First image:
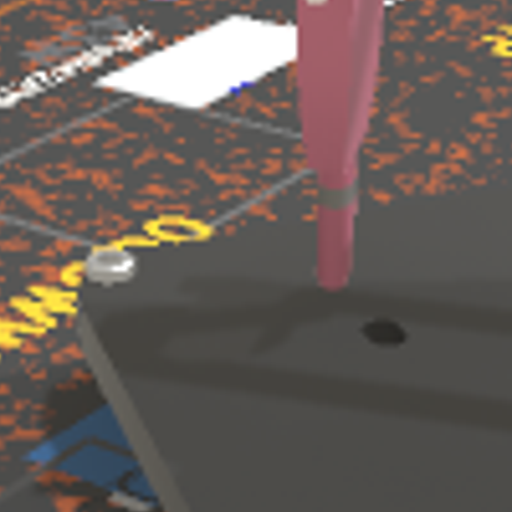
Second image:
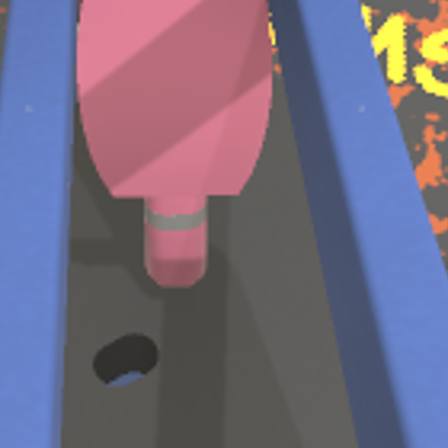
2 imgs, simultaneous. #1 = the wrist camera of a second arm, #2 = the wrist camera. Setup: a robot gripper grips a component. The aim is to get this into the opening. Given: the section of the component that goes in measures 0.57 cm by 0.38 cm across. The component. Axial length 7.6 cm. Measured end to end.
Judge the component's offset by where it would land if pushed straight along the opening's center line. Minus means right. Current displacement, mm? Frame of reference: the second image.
-4.7 mm
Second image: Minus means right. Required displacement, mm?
4.7 mm
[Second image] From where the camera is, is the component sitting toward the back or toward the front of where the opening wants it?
back
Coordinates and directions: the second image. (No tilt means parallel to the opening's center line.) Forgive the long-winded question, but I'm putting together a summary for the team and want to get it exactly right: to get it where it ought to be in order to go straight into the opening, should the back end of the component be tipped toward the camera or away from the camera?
Away
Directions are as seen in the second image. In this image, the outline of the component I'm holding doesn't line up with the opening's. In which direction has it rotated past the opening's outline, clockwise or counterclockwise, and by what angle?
Clockwise, 33°.
